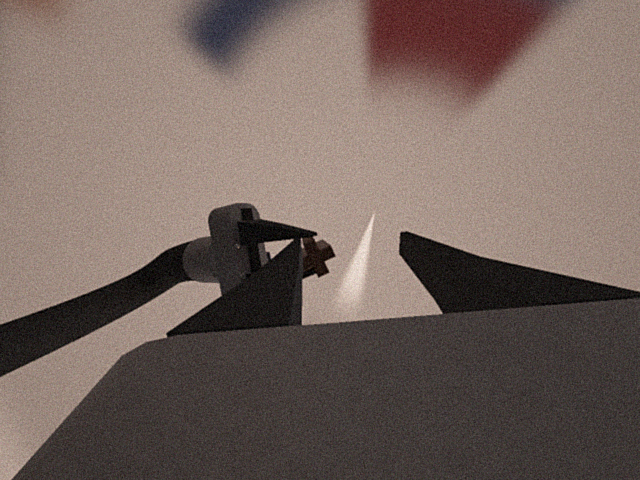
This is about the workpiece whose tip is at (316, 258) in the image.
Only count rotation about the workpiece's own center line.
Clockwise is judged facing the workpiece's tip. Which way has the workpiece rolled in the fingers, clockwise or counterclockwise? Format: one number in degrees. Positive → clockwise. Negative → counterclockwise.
-16

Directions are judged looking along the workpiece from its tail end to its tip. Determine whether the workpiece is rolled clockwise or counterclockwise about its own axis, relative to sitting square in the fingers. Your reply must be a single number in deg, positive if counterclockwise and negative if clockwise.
-16

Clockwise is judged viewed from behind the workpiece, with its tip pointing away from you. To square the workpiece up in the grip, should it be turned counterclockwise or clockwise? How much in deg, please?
16 degrees counterclockwise
